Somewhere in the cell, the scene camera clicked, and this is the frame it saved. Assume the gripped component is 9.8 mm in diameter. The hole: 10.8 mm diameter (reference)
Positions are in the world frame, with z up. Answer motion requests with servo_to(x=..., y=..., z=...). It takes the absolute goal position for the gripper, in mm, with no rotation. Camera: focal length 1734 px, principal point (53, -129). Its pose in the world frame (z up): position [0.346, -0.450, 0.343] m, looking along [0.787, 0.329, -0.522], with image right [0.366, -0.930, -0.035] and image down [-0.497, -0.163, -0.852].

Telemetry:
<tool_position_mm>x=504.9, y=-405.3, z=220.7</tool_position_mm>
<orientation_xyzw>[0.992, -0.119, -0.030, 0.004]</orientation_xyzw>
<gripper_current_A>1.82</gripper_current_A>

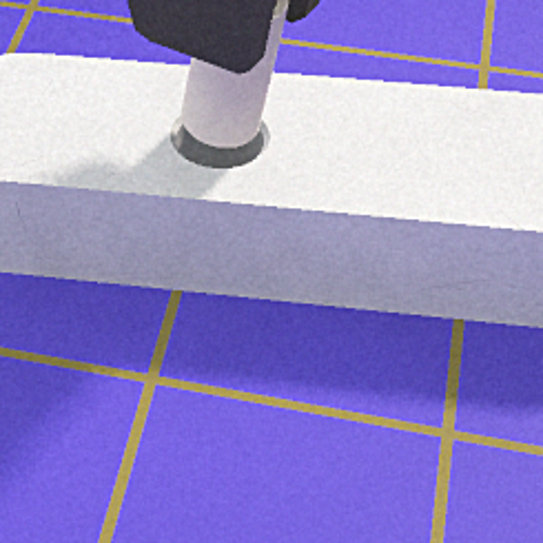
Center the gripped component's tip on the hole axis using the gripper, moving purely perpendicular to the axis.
servo_to(x=504.9, y=-405.3, z=220.7)
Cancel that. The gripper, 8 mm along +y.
servo_to(x=504.9, y=-397.3, z=220.7)
